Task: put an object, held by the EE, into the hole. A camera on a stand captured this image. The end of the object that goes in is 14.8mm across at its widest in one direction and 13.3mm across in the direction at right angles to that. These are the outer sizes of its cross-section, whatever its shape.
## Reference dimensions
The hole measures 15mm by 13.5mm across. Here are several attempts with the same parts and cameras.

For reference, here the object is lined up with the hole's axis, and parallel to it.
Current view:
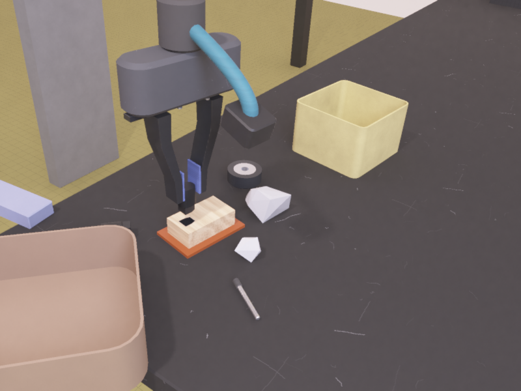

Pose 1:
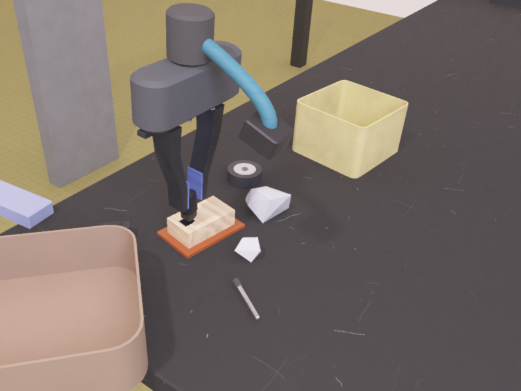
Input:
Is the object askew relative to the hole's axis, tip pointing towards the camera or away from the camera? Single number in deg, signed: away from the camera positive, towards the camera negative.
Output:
2.7

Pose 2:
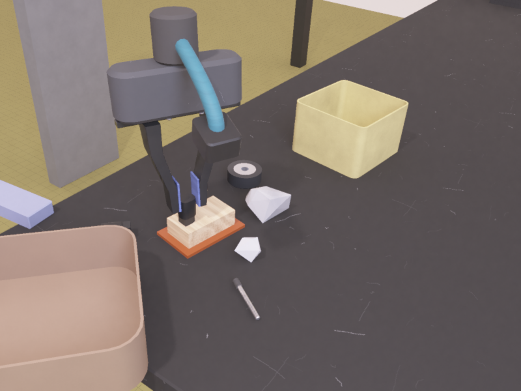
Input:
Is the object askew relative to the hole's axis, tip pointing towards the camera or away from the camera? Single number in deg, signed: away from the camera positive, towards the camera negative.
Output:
0.0

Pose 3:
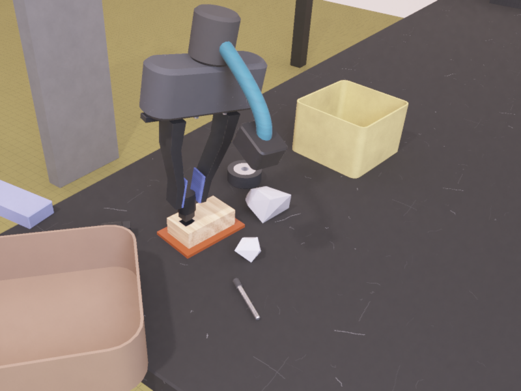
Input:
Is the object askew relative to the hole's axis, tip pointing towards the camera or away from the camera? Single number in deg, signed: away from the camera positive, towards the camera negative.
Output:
0.0
